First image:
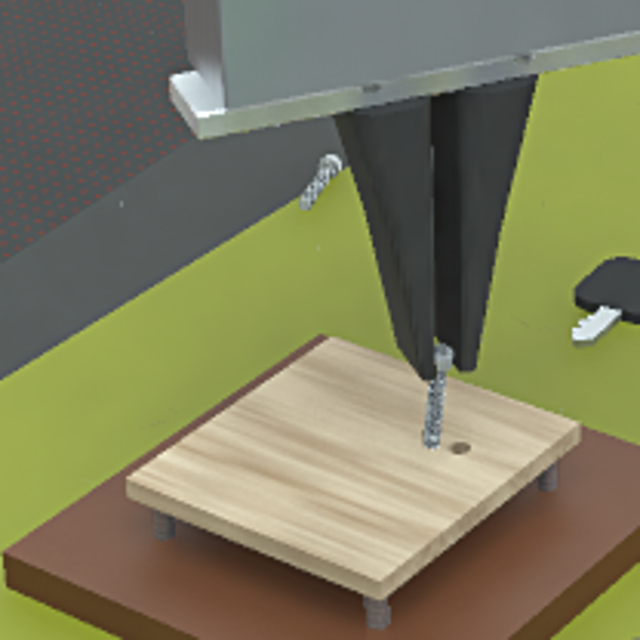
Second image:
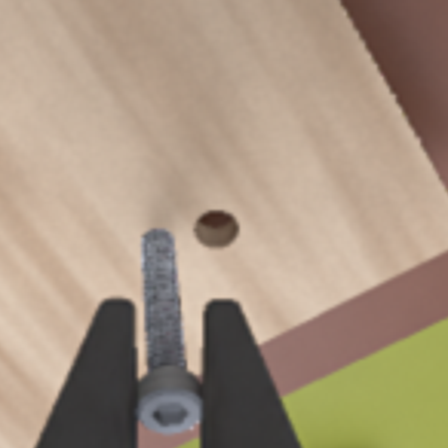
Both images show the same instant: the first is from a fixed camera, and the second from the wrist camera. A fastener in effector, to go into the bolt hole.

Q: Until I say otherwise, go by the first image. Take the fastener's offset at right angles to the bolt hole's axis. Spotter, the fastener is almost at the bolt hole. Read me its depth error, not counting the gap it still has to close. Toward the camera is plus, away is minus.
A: +2.3 mm
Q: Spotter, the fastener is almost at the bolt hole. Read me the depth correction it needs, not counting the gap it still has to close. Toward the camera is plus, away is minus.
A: -2.3 mm
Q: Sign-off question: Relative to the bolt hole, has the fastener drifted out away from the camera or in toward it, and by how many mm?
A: In toward the camera, 2.3 mm
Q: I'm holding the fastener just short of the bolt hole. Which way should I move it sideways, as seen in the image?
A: Right.
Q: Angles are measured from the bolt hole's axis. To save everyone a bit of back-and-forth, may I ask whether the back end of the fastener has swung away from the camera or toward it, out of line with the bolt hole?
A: Toward
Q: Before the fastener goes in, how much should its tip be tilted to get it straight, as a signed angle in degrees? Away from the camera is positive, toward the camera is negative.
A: -6°
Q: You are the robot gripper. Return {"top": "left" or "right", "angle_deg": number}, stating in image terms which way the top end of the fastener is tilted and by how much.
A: {"top": "right", "angle_deg": 6}
